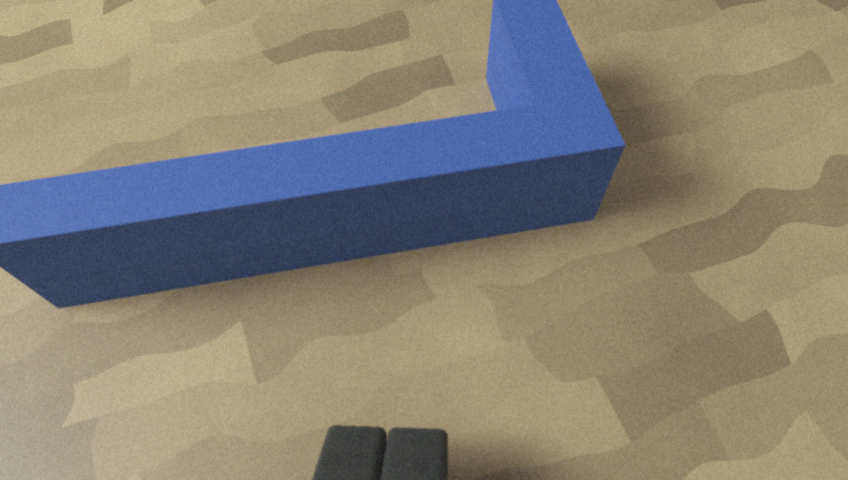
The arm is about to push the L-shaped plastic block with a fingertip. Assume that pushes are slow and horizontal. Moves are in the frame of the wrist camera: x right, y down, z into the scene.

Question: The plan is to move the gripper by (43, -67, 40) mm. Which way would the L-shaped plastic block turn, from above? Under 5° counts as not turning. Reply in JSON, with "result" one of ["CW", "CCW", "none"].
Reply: {"result": "CCW"}

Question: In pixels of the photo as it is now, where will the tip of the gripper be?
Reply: (566, 142)

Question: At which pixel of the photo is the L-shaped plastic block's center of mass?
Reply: (376, 174)
